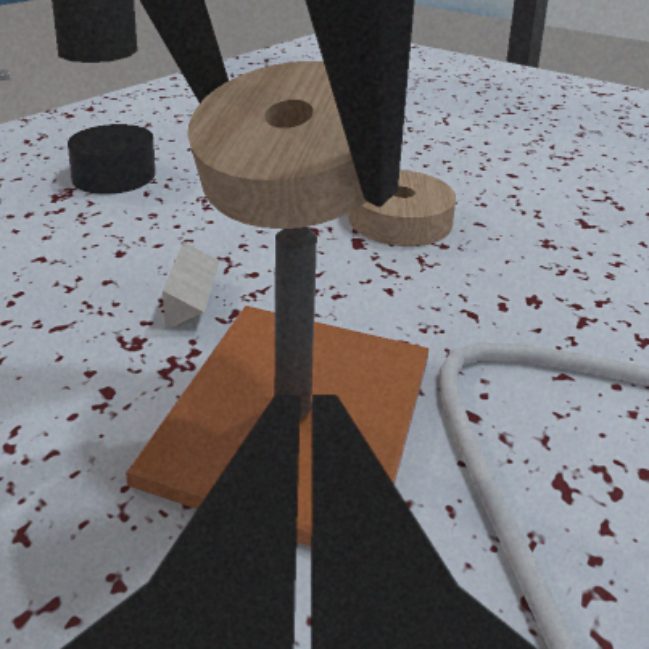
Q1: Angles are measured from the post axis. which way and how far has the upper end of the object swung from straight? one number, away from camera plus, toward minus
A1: -14.1°
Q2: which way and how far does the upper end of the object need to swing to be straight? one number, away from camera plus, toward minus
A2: +14.1°
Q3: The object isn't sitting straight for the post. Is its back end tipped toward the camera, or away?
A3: Toward
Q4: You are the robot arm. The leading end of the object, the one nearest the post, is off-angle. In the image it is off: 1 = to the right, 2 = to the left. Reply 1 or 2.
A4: 1
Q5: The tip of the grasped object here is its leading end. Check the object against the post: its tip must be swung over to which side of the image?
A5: Left
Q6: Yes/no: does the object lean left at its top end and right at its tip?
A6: yes
